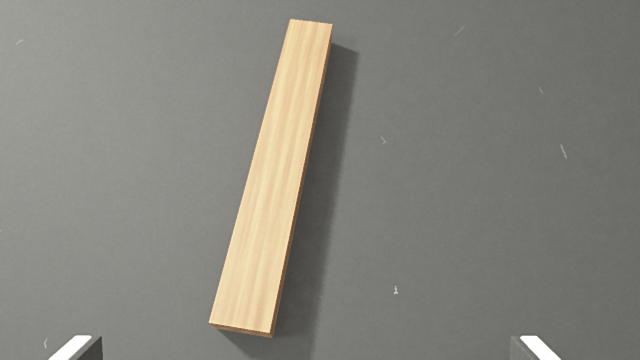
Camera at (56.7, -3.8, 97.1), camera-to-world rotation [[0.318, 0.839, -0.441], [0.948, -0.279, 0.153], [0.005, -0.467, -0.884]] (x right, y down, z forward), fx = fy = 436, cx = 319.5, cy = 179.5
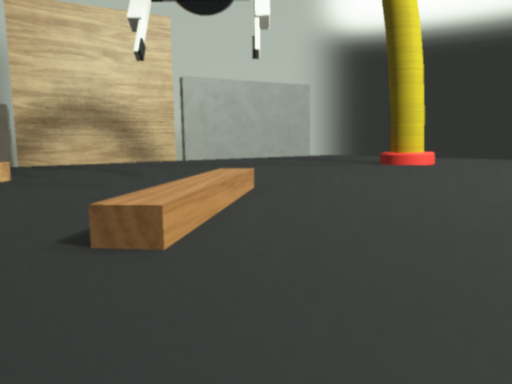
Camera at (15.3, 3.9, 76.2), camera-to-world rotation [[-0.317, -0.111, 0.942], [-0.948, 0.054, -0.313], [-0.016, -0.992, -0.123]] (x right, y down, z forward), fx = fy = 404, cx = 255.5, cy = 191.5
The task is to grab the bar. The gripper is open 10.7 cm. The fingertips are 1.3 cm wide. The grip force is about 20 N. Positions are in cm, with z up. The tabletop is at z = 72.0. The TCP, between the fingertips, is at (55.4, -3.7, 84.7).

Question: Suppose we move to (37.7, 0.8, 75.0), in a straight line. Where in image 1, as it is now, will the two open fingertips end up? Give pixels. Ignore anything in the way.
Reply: (210, 74) and (373, 74)

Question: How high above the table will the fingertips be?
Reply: 3.0 cm

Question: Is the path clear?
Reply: Yes.
